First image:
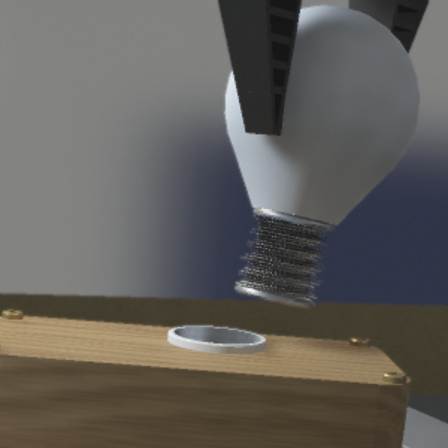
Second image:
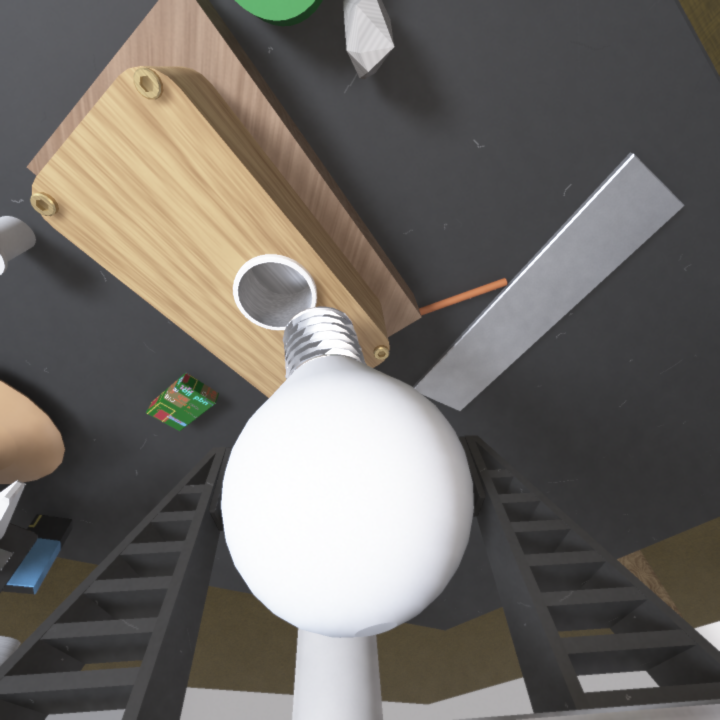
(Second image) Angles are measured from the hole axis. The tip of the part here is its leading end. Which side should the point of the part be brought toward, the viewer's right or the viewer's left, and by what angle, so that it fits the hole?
The viewer's right, 9°
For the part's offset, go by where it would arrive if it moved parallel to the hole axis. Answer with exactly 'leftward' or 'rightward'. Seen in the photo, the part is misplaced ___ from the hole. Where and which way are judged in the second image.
rightward
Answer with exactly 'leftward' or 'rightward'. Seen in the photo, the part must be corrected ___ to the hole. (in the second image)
leftward
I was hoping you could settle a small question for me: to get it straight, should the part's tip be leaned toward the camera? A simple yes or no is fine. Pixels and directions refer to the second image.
No
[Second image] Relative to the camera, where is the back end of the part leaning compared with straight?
Away from the camera
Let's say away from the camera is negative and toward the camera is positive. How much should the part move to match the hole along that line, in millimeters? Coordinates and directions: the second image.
+6 mm
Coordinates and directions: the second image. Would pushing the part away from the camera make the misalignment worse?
Yes
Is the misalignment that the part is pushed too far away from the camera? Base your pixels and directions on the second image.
Yes
